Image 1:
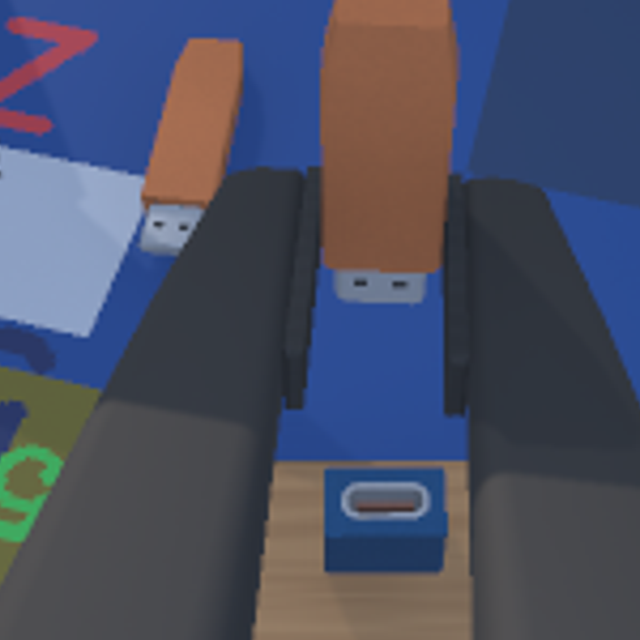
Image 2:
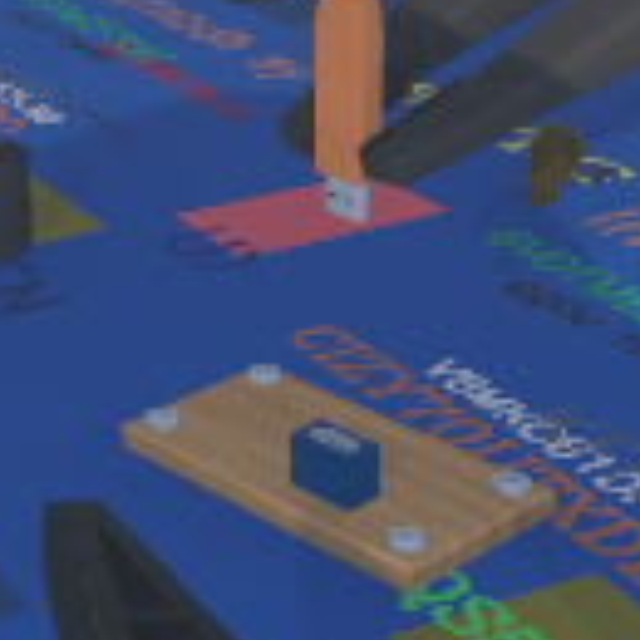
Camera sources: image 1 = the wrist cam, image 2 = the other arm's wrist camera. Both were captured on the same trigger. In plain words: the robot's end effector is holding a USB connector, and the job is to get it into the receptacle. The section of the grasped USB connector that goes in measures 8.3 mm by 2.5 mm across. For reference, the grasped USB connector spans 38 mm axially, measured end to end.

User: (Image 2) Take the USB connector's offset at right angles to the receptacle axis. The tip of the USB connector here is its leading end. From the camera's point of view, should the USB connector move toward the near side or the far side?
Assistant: Toward the far side.
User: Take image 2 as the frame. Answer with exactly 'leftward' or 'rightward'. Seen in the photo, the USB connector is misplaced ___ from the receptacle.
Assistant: rightward
